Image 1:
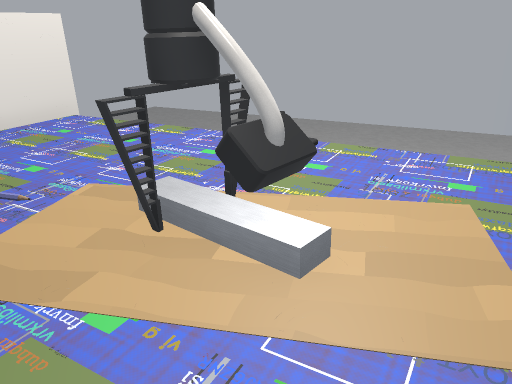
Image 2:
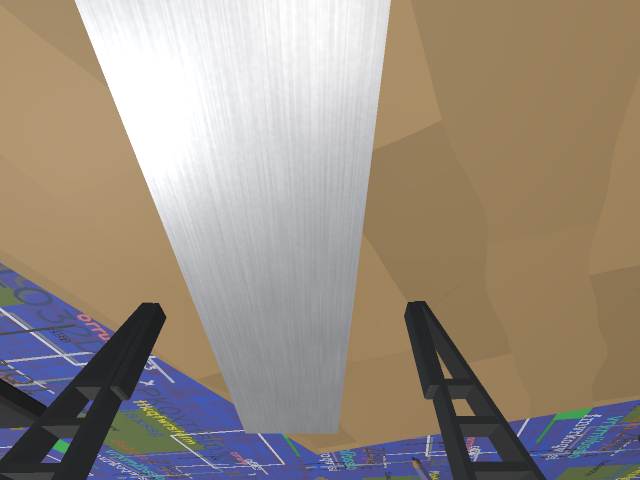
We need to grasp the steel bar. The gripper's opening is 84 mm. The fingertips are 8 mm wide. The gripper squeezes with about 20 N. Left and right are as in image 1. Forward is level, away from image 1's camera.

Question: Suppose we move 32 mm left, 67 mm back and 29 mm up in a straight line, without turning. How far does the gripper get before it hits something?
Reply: About 25 mm
